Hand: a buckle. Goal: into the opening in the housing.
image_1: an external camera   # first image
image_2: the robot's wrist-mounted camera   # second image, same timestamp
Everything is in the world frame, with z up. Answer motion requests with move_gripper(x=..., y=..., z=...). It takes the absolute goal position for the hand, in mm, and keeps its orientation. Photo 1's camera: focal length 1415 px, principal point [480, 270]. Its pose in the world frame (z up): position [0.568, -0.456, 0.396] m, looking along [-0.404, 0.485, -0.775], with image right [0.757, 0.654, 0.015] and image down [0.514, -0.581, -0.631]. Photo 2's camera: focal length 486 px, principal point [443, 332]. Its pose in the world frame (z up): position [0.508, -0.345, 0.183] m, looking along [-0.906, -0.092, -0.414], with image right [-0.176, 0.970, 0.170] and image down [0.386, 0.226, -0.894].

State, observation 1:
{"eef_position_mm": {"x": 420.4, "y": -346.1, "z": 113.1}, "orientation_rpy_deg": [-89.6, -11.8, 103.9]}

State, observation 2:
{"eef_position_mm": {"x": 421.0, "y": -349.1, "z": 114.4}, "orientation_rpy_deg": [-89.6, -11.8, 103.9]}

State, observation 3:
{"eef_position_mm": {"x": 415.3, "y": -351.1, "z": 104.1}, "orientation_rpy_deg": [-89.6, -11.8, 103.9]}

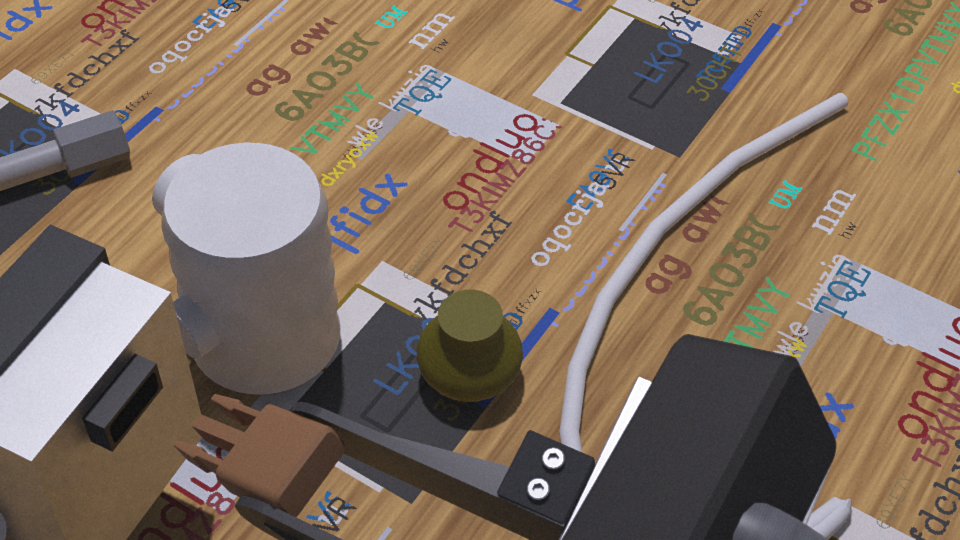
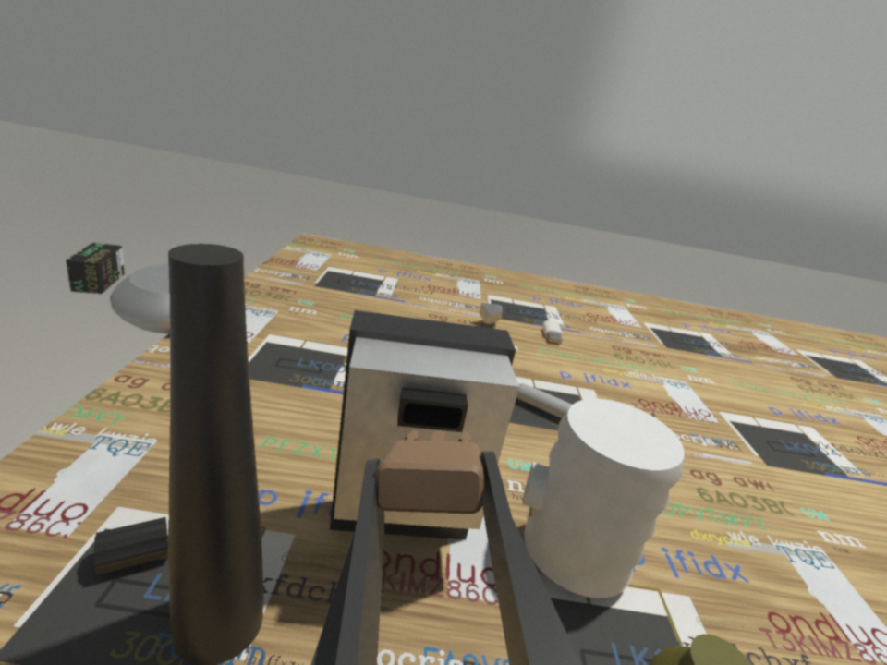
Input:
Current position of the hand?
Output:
{"x": 415.3, "y": -351.1, "z": 104.1}

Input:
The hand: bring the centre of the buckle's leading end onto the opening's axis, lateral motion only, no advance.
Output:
move_gripper(x=415.3, y=-351.3, z=98.5)

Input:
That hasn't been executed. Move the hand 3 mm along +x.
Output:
move_gripper(x=418.3, y=-351.1, z=104.1)

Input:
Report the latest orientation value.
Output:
[-89.6, -11.8, 103.9]

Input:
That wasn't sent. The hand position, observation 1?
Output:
{"x": 420.4, "y": -346.1, "z": 113.1}
